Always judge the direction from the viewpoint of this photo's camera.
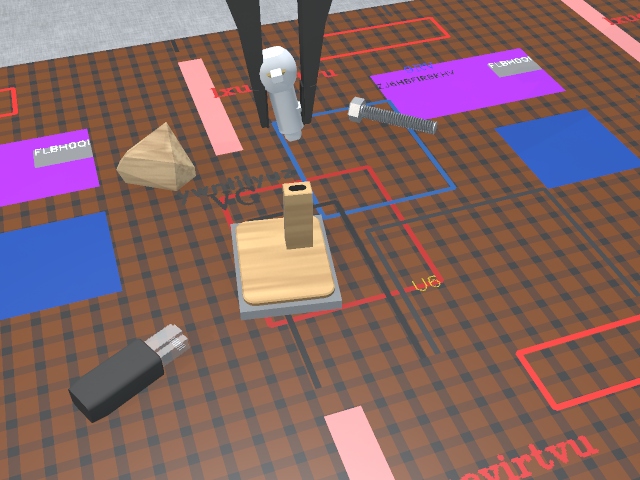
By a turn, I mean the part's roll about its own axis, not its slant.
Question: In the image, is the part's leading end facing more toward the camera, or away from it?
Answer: away

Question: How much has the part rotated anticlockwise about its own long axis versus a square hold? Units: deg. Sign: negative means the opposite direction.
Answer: 0
